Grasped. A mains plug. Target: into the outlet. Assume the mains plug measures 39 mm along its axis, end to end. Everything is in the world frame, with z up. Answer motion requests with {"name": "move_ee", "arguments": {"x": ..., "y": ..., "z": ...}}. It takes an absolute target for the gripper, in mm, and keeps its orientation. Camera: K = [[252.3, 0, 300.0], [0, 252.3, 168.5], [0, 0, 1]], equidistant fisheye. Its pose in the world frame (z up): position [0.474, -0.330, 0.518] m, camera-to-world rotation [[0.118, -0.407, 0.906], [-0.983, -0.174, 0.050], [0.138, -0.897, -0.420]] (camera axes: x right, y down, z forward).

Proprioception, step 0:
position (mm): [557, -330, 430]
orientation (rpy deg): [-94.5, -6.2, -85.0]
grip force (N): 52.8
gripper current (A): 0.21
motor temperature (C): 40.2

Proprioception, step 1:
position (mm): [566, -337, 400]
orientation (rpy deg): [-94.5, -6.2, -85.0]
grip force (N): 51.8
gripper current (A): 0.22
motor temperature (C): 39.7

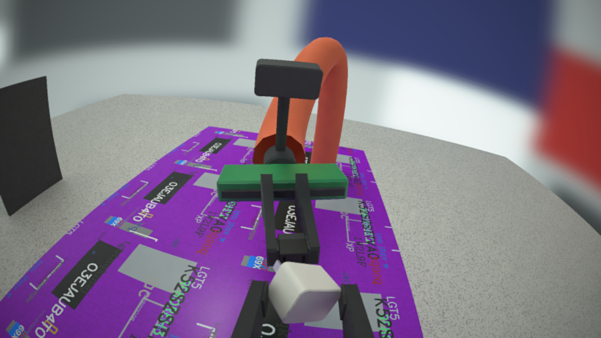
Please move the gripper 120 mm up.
{"name": "move_ee", "arguments": {"x": 566, "y": -337, "z": 520}}
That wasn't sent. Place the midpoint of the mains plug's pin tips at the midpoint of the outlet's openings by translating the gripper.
{"name": "move_ee", "arguments": {"x": 575, "y": -343, "z": 397}}
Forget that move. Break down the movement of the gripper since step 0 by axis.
[9, -7, -30]
